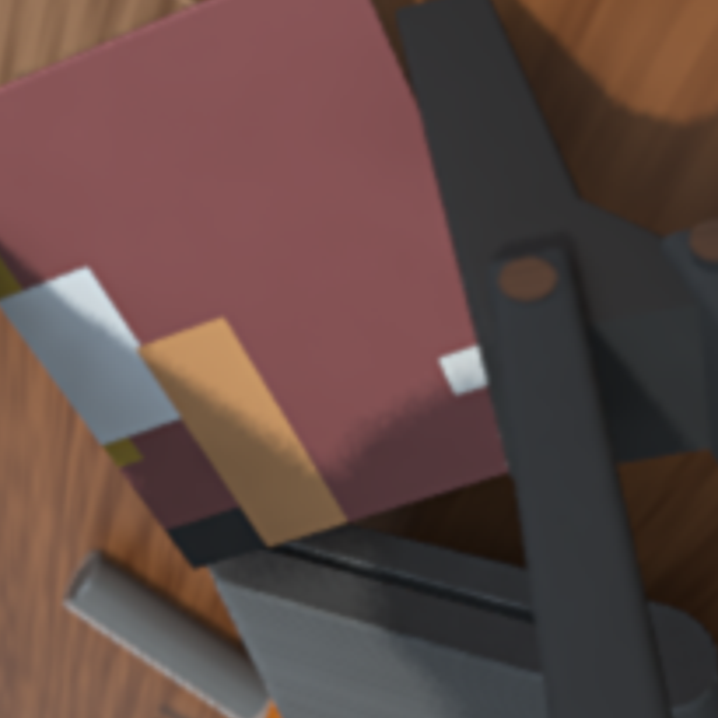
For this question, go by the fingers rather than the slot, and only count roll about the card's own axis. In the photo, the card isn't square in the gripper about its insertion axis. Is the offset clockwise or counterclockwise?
Counterclockwise
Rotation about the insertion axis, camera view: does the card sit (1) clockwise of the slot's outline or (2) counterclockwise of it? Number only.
2
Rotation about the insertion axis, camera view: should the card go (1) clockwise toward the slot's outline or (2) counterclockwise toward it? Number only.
1
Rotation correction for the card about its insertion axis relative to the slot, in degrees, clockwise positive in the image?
+29.8
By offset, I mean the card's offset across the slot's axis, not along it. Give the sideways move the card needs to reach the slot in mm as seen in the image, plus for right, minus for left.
+4.4 mm
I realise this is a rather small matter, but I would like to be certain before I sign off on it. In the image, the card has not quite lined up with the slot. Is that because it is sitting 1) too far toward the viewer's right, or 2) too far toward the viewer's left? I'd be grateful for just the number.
2
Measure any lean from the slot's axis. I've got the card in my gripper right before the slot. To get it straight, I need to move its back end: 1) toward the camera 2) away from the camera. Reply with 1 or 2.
1
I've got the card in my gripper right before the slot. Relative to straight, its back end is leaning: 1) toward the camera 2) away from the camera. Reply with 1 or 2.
2
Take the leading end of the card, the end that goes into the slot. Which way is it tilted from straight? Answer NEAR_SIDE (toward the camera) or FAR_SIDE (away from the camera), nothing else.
NEAR_SIDE
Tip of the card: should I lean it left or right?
Left.
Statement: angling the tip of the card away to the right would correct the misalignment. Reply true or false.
false
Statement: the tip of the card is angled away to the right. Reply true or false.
true
